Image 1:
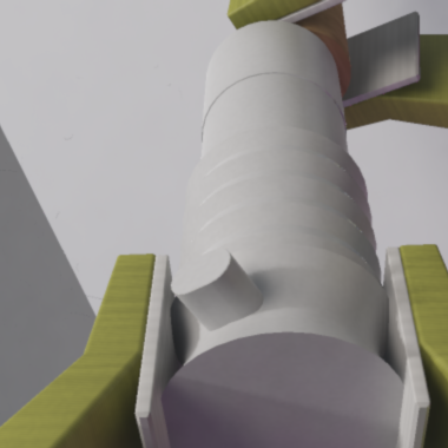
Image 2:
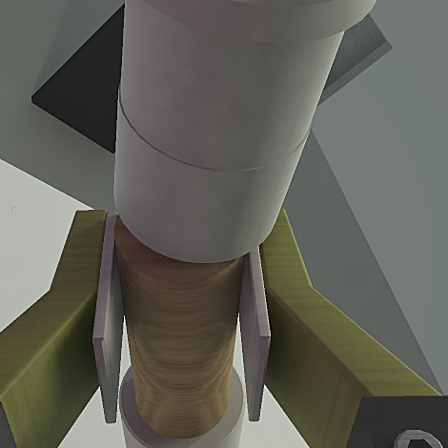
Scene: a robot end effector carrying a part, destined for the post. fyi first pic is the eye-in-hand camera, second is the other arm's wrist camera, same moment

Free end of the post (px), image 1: (298, 76)
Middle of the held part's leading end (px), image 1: (272, 84)
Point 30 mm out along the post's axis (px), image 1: (305, 178)
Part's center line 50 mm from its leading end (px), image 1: (278, 241)
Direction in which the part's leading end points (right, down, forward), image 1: [-0.03, -0.70, 0.71]
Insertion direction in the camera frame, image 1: [-0.03, -0.79, 0.61]
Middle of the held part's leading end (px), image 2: (196, 196)
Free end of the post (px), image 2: (180, 228)
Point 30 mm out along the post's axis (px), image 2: (179, 66)
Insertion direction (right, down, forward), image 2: [-0.01, 0.63, 0.78]
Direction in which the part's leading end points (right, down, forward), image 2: [-0.13, 0.57, 0.81]
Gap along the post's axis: 2 mm
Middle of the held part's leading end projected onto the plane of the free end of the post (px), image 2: (196, 206)
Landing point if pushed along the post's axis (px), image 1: (272, 76)

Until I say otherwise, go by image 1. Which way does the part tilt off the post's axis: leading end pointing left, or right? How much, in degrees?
Left, 0.3°

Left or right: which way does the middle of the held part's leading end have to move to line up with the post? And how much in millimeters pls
Right, 5 mm

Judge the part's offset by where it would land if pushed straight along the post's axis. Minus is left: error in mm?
-5 mm

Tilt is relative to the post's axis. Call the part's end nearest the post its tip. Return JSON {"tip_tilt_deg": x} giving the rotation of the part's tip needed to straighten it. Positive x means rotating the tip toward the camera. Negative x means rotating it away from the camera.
{"tip_tilt_deg": 7.8}
